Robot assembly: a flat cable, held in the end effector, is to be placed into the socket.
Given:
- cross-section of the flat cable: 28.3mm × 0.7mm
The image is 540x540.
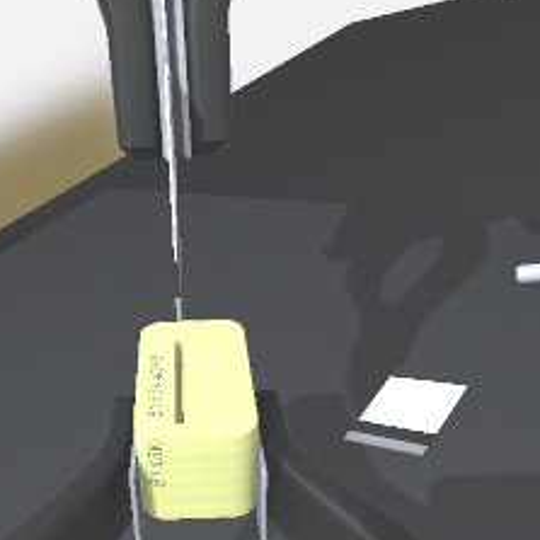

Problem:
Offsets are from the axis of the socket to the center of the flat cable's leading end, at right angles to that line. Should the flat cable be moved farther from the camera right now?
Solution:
Yes
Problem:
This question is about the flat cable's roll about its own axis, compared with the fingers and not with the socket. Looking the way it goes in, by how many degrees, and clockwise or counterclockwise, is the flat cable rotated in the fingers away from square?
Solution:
It's rotated 5.8° clockwise away from square.
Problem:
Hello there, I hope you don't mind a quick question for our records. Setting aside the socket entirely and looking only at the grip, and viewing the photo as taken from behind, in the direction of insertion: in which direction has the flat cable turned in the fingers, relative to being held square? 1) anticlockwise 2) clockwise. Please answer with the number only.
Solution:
2
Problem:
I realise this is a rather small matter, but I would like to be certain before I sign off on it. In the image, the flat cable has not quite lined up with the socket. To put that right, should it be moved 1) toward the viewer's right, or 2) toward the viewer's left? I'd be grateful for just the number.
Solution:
2
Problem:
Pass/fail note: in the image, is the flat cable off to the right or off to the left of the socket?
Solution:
Off to the right
